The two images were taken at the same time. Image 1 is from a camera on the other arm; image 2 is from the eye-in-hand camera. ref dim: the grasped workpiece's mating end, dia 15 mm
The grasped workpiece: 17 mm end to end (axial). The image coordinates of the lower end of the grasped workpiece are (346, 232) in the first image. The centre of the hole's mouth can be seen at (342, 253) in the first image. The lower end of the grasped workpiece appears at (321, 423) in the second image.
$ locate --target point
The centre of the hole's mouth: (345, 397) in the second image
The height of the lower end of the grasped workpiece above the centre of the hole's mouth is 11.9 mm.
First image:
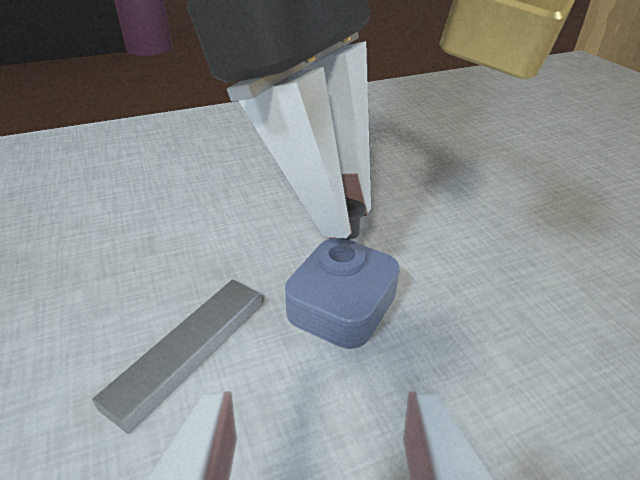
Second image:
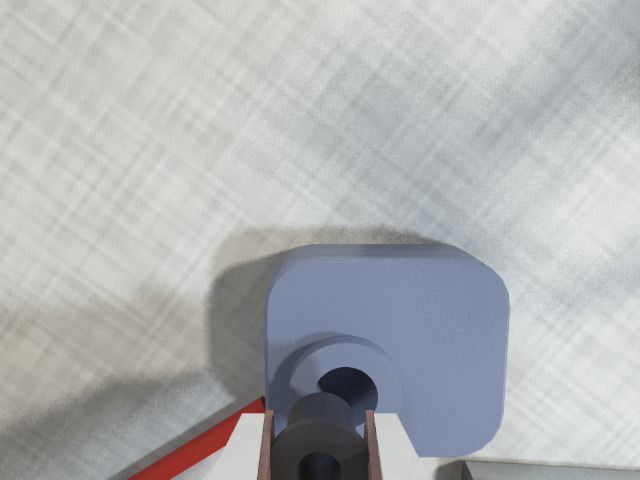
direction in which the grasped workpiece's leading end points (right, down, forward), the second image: [0.03, -0.19, 0.98]

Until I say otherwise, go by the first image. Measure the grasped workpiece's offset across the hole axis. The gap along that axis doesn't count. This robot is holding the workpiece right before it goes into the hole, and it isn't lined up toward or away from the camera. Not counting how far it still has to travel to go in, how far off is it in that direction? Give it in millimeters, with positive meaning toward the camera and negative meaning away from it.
-5.4 mm

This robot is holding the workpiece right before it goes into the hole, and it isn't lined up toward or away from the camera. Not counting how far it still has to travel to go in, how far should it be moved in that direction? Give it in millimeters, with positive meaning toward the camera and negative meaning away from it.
+5.4 mm
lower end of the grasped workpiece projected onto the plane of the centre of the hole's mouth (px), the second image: (321, 399)
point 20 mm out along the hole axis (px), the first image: (343, 226)

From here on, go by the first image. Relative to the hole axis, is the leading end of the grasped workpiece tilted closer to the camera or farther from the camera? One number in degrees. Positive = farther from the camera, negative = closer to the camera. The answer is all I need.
-3

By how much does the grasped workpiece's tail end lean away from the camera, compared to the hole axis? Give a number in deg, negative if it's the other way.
3
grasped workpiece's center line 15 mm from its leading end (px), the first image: (347, 210)
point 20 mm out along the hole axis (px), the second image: (350, 442)
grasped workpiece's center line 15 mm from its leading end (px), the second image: (319, 465)
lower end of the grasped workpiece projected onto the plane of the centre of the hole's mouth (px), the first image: (346, 247)

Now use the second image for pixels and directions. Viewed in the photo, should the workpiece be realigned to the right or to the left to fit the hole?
Right

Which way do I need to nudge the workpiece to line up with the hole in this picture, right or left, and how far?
Right, 5.8 mm
